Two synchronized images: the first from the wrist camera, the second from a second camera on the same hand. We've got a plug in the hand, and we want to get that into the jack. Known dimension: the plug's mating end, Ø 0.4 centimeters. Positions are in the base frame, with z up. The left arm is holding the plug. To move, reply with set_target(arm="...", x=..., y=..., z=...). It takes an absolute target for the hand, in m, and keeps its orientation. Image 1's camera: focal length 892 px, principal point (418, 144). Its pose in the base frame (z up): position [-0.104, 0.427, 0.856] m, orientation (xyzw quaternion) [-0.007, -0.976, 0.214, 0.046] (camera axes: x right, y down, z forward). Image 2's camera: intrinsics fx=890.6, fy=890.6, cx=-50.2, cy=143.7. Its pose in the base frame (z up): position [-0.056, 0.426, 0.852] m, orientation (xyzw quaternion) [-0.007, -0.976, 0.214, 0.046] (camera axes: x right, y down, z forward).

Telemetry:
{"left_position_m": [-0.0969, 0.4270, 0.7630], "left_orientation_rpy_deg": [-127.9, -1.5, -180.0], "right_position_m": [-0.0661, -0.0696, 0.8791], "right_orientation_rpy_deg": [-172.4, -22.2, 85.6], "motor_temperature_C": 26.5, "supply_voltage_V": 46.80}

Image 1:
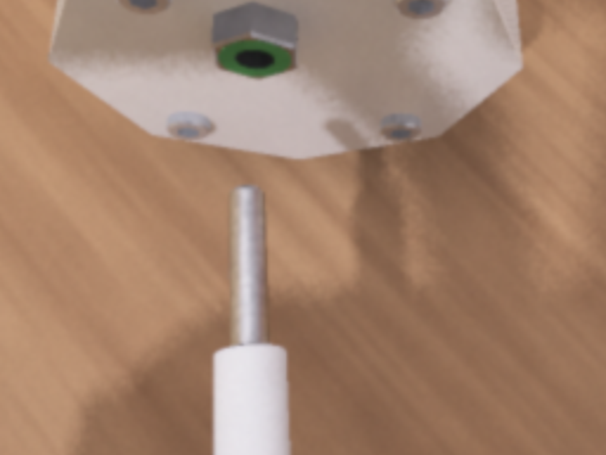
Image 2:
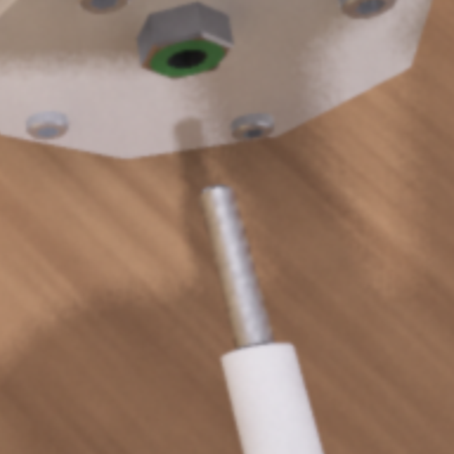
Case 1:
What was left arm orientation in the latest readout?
[-127.9, -1.5, -180.0]

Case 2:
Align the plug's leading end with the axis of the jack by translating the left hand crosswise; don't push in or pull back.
set_target(arm="left", x=-0.0969, y=0.4270, z=0.7613)

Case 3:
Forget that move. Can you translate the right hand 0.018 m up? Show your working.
Now at [-0.0661, -0.0696, 0.8791]
Move by [0.0000, 0.0000, 0.0180]
x: -0.0661 + 0.0000 = -0.0661
y: -0.0696 + 0.0000 = -0.0696
z: 0.8791 + 0.0180 = 0.8971
Answer: set_target(arm="right", x=-0.0661, y=-0.0696, z=0.8971)
